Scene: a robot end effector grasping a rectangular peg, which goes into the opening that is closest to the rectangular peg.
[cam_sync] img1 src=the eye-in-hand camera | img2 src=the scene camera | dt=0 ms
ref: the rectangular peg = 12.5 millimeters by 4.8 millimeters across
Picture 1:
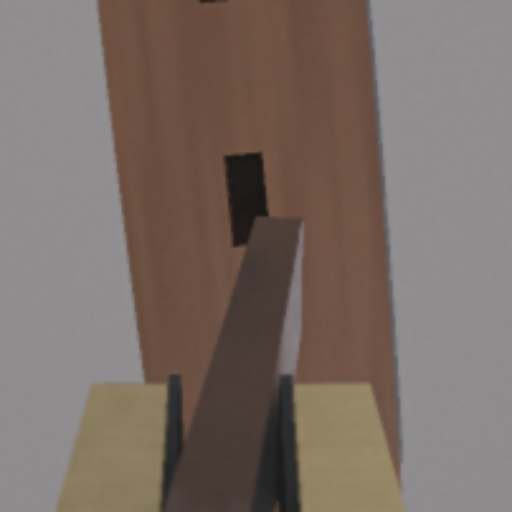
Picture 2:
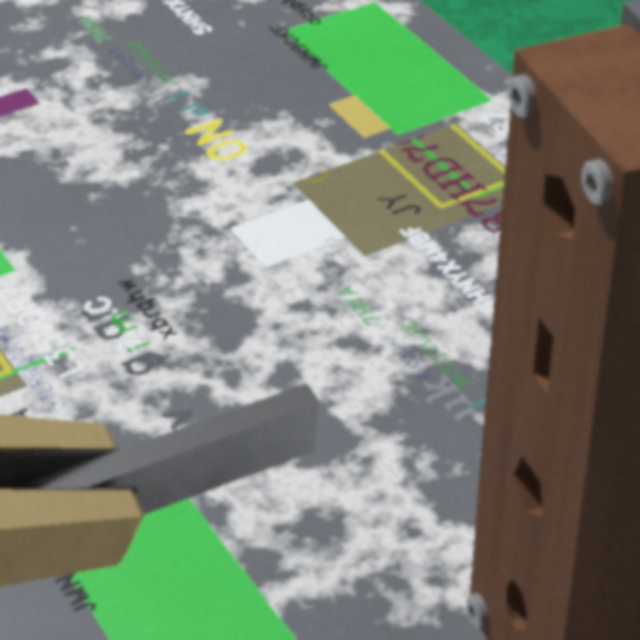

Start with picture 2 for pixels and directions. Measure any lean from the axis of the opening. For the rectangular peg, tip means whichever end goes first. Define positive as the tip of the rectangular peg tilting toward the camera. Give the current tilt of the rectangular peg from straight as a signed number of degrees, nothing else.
-4
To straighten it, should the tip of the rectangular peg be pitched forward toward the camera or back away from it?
The tip should be pitched forward toward the camera.
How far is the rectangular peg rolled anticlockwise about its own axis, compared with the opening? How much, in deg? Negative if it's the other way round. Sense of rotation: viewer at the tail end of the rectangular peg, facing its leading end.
-6
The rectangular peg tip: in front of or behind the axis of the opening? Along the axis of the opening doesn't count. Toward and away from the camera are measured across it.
behind
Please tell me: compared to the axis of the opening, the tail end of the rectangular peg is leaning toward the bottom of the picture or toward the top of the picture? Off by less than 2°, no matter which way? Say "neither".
down
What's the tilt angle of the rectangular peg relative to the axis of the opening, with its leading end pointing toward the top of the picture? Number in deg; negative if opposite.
4
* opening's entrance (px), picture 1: (247, 199)
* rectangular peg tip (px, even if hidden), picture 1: (279, 273)
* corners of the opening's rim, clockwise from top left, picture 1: (222, 155), (262, 151), (271, 243), (232, 247)
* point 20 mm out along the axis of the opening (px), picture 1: (247, 242)
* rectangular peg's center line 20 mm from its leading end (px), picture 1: (263, 346)
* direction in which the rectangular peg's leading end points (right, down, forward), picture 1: [0.11, -0.15, 0.98]
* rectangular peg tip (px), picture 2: (312, 416)
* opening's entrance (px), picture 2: (543, 355)
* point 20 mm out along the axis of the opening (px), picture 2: (438, 385)
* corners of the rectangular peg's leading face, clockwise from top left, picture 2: (309, 386), (320, 401), (316, 446), (305, 431)
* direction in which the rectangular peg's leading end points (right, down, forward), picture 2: [0.88, -0.28, 0.38]
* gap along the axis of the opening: 41.6 mm
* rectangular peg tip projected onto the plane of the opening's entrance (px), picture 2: (532, 354)
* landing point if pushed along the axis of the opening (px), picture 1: (270, 178)
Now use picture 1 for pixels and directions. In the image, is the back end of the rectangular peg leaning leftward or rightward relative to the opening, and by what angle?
Leftward, 5°
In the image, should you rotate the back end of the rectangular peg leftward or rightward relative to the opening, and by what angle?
Rightward, 5°
